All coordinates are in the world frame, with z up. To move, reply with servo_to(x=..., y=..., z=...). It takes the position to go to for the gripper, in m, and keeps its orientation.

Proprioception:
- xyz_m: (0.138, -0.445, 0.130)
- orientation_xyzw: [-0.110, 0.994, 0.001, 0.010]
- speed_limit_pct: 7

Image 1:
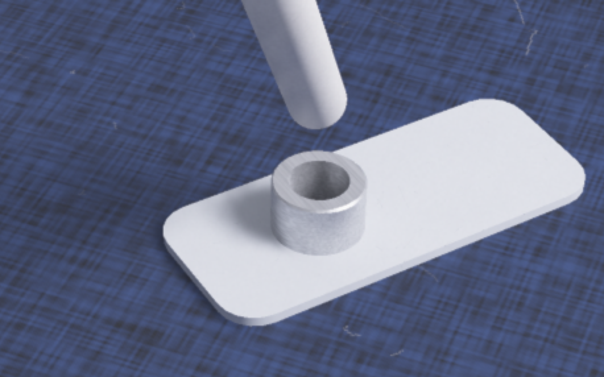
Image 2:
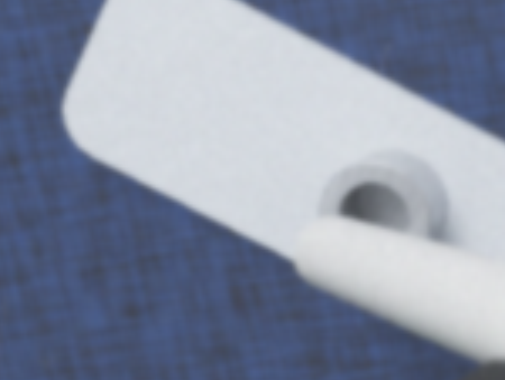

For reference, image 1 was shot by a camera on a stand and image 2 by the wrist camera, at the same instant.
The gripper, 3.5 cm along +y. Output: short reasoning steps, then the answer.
Now at (0.138, -0.445, 0.130)
Move by (0.000, 0.035, 0.000)
x: 0.138 + 0.000 = 0.138
y: -0.445 + 0.035 = -0.410
z: 0.130 + 0.000 = 0.130
Final answer: servo_to(x=0.138, y=-0.410, z=0.130)
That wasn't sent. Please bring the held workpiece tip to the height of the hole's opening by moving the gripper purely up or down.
servo_to(x=0.138, y=-0.445, z=0.111)
